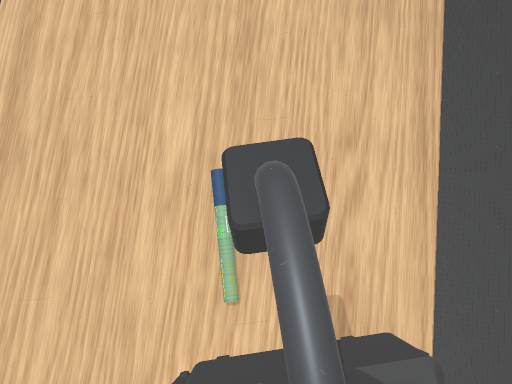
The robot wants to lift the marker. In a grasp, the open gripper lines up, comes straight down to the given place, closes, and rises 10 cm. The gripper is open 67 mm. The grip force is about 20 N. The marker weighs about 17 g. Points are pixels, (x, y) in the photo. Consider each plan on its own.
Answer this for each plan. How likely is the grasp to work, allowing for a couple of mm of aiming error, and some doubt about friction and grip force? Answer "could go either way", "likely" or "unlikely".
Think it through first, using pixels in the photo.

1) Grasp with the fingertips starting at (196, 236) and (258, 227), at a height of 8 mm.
Way in: clear.
The fingers overlap it by 8 mm from their tips.
Width at the pads: 15 mm
Once gripped, the pads press on it head-on.
Weight: about 17 g
Center of mass: (224, 233), 2 mm horizontally from the middle of where it's gripped
The pads can hold that.
Answer: likely

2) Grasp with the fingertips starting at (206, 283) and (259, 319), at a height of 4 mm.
Way in: clear.
The fingers overlap it by 12 mm from their tips.
They meet a corner or a slope.
That's too steep for friction to hold.
Answer: unlikely
